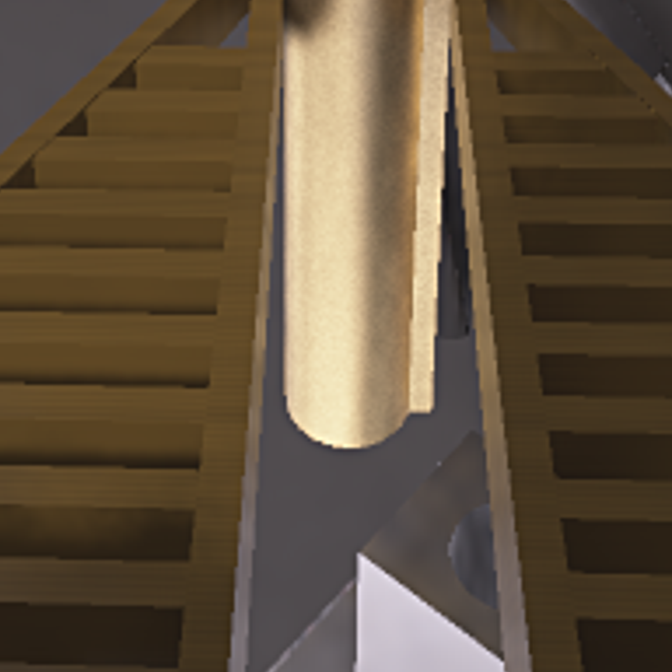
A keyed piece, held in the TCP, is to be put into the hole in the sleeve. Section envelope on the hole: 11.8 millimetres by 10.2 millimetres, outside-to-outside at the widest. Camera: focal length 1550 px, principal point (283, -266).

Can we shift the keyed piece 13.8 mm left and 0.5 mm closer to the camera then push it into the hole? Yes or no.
No. That move goes the wrong way. Turn the keyed piece 39° clockwise, as seen from its rear end. Shift the keyed piece 13.8 mm right and 0.5 mm closer to the camera. Then slide it straight in.

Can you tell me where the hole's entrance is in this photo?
(512, 555)

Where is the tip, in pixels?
(348, 395)

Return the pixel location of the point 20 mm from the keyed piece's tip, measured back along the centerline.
(351, 198)

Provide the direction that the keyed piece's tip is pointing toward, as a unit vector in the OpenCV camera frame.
[0.01, 0.91, 0.42]

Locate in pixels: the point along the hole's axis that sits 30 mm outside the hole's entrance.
(535, 277)

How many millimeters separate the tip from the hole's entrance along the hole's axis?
15.6 mm

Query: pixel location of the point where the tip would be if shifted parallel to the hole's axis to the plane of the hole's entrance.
(345, 531)
